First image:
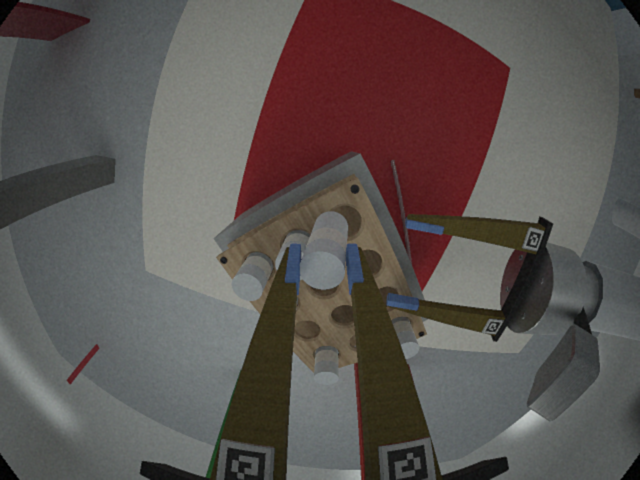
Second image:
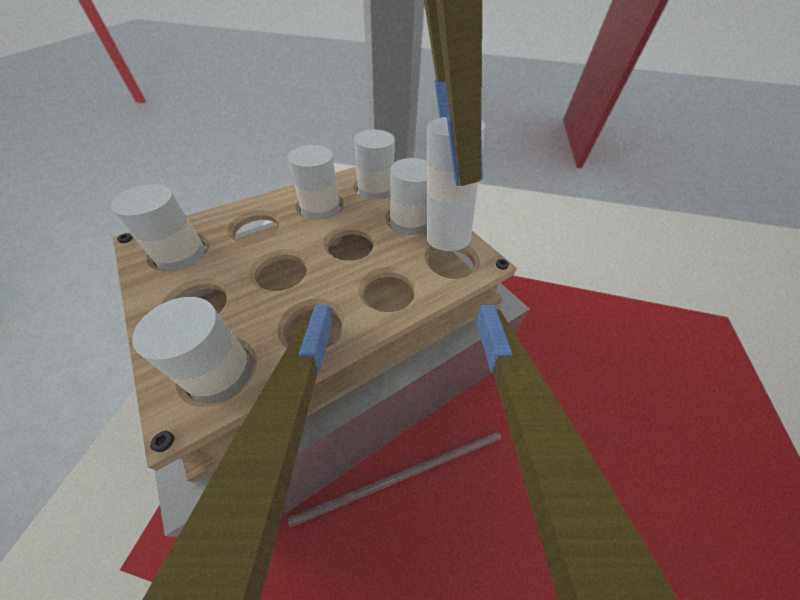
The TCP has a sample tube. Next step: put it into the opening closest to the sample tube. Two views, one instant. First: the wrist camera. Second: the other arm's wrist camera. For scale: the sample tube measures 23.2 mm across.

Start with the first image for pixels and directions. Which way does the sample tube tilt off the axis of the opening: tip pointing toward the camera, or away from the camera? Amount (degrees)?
Toward, 4°
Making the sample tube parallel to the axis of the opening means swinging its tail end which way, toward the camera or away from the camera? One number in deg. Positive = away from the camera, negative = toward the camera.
-4
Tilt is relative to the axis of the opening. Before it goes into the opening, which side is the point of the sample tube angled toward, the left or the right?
It's angled toward the right.
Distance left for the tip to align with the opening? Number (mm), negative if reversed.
-9.9
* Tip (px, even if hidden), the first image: x=331, y=226
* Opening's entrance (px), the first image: x=345, y=223
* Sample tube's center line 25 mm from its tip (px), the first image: x=327, y=243
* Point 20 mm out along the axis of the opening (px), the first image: x=346, y=232
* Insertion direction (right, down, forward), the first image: [0.04, -0.38, 0.92]
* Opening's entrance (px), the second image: x=452, y=258
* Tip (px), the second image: x=448, y=239
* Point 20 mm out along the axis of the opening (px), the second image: x=459, y=228
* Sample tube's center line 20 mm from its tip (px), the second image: x=450, y=204
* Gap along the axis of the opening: 4.9 mm
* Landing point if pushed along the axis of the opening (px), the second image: x=447, y=245
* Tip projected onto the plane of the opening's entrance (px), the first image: x=331, y=224
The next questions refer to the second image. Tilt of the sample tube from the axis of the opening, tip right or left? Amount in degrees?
Right, 6°
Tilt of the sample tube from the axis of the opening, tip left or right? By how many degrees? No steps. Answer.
Right, 6°
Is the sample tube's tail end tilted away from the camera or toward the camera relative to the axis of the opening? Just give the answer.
Away
